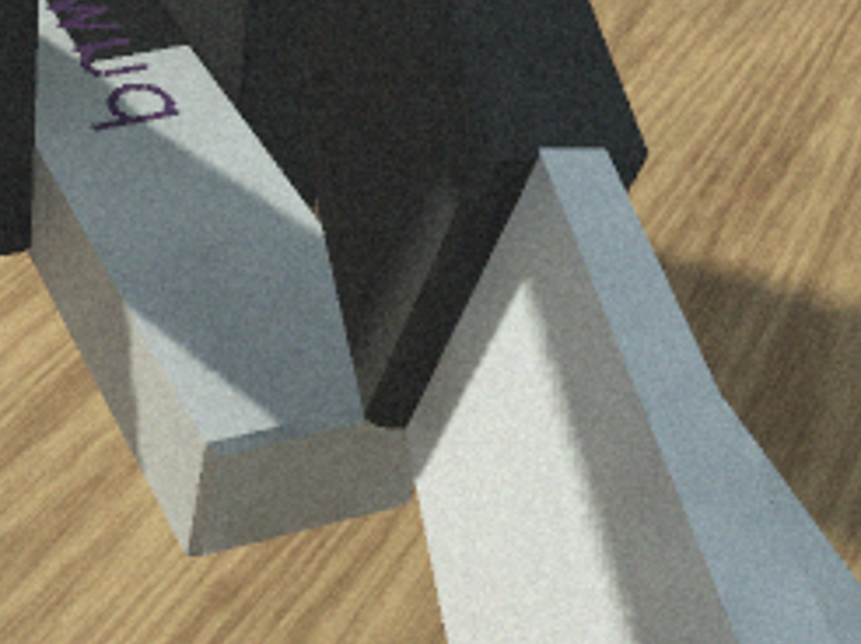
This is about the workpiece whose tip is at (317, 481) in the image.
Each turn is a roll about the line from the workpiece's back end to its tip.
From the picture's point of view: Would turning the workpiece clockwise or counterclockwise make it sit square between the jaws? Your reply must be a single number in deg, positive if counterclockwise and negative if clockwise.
-5
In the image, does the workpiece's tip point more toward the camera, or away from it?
Toward
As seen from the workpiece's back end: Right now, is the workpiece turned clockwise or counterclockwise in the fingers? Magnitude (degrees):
Clockwise, 5 degrees
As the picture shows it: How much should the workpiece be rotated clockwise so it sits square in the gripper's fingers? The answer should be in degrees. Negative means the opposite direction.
+5
